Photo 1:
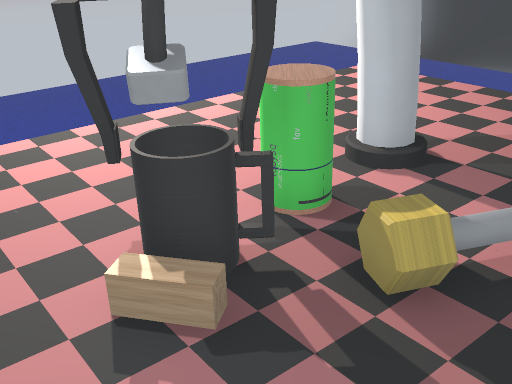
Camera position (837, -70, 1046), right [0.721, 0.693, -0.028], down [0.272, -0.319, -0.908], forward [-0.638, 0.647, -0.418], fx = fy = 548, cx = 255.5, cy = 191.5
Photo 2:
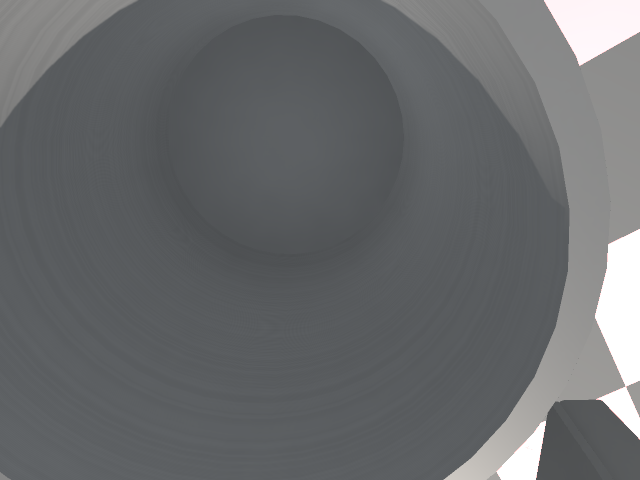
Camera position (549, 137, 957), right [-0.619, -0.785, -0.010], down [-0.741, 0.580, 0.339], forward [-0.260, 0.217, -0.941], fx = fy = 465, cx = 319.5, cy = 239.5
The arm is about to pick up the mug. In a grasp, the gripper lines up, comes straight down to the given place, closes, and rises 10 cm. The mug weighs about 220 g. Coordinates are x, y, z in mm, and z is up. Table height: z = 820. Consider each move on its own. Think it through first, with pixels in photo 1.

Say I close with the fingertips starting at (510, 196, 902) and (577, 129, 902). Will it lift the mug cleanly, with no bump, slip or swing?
Open fingertips: (197, 138) and (185, 187)
Their height above the table: 82 mm
Way in: clear.
The fingers overlap it by 17 mm from their tips.
Width at the pads: 72 mm
Once gripped, the pads press on it head-on.
Weight: about 220 g
Center of mass: (196, 208), 3 mm horizontally from the middle of where it's gripped
The pads can hold that.
Answer: Yes.

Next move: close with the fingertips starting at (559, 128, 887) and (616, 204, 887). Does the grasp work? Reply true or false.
Open fingertips: (168, 200) and (305, 188)
Their height above the table: 67 mm
Way in: a finger hits the mug at (162, 156).
Answer: false

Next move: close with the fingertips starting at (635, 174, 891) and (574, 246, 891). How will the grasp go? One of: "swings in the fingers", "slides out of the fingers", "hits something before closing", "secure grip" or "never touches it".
Open fingertips: (299, 204) and (297, 151)
Their height above the table: 71 mm
Way in: clear.
Between the pads: nothing. They close 8 mm to the side of it.
Answer: never touches it

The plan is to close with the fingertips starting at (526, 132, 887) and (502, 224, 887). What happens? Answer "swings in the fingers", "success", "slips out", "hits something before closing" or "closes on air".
Open fingertips: (145, 185) and (216, 145)
Their height above the table: 67 mm
Way in: a finger hits the mug at (130, 144).
Answer: hits something before closing

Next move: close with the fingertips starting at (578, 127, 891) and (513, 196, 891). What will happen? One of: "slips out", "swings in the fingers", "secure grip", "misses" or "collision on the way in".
Open fingertips: (185, 203) and (200, 152)
Their height above the table: 71 mm
Way in: clear.
The fingers overlap it by 27 mm from their tips.
Width at the pads: 72 mm
Once gripped, the pads press on it head-on.
Weight: about 220 g
Center of mass: (196, 208), 2 mm horizontally from the middle of where it's gripped
The pads can hold that.
Answer: secure grip

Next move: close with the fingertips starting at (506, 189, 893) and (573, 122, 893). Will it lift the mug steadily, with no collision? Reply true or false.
Open fingertips: (188, 150) and (174, 201)
Their height above the table: 73 mm
Way in: clear.
The fingers overlap it by 25 mm from their tips.
Width at the pads: 72 mm
Once gripped, the pads press on it head-on.
Weight: about 220 g
Center of mass: (196, 208), 10 mm horizontally from the middle of where it's gripped
The pads can hold that.
Answer: true

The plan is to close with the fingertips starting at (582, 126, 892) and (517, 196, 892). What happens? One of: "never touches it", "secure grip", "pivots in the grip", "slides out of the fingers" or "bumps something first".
Open fingertips: (188, 204) and (202, 152)
Their height above the table: 72 mm
Way in: clear.
The fingers overlap it by 26 mm from their tips.
Width at the pads: 72 mm
Once gripped, the pads press on it head-on.
Weight: about 220 g
Center of mass: (196, 208), 3 mm horizontally from the middle of where it's gripped
The pads can hold that.
Answer: secure grip
